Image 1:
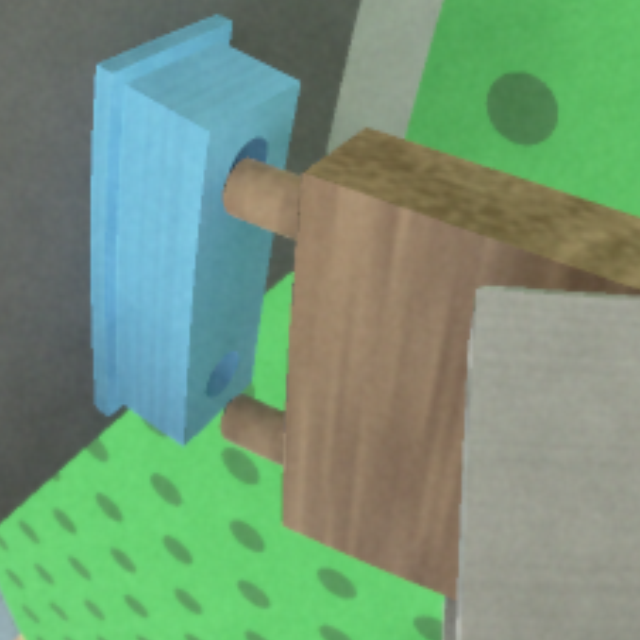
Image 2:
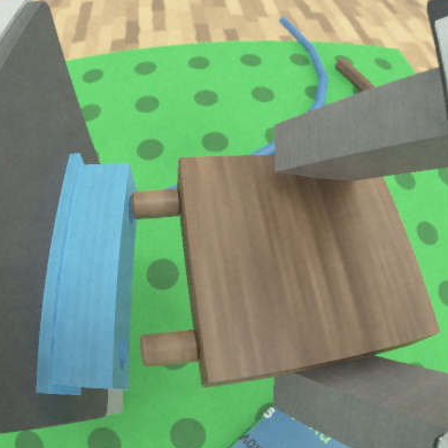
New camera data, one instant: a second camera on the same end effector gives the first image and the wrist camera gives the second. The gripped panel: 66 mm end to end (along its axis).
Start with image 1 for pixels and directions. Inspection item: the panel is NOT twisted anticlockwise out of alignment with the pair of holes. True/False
True
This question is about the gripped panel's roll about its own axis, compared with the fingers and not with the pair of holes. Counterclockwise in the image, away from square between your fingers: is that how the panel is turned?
No
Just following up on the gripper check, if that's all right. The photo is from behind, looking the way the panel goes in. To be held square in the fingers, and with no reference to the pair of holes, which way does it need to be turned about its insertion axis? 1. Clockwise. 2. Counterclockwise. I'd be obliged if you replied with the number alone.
2
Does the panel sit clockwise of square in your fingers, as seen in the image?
Yes
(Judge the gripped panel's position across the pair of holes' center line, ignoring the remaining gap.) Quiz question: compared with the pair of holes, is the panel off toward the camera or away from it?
Toward it
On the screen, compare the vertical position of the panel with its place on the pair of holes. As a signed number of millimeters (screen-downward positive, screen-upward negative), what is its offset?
+3.1 mm
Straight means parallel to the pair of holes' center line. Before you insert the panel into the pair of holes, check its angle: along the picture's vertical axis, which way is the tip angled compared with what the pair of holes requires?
Down
